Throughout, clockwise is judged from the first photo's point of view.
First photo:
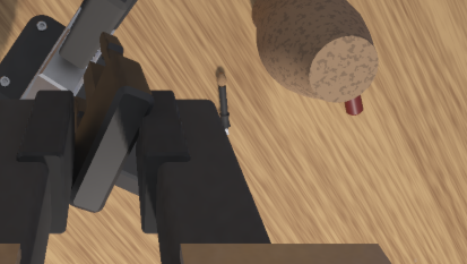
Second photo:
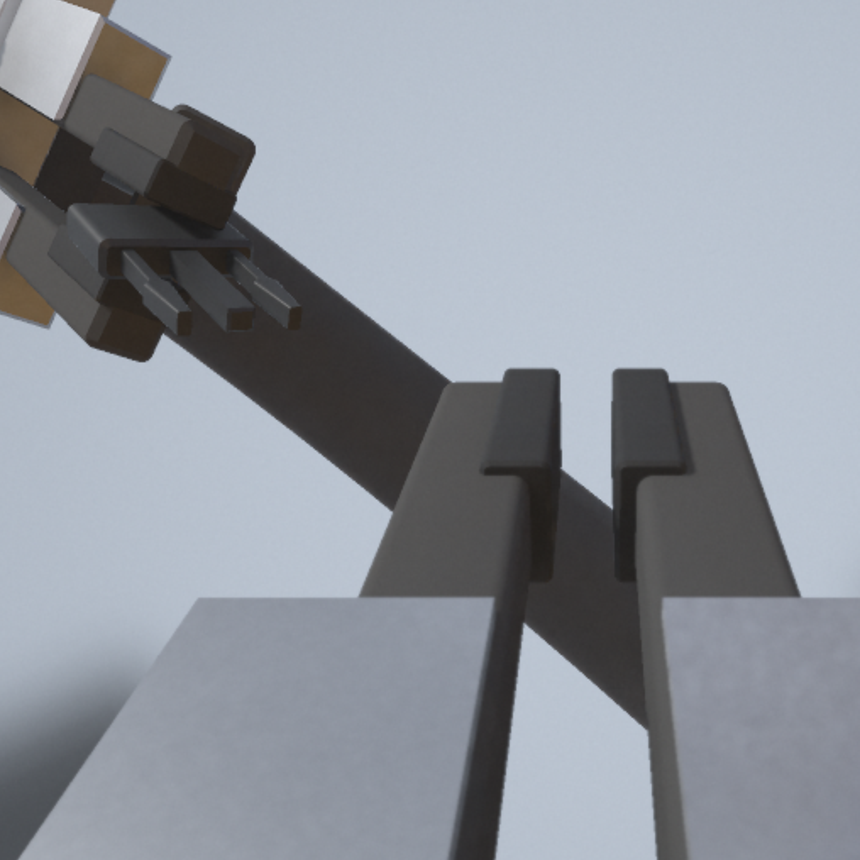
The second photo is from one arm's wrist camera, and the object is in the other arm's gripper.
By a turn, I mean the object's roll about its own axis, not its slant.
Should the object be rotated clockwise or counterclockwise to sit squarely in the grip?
Counterclockwise
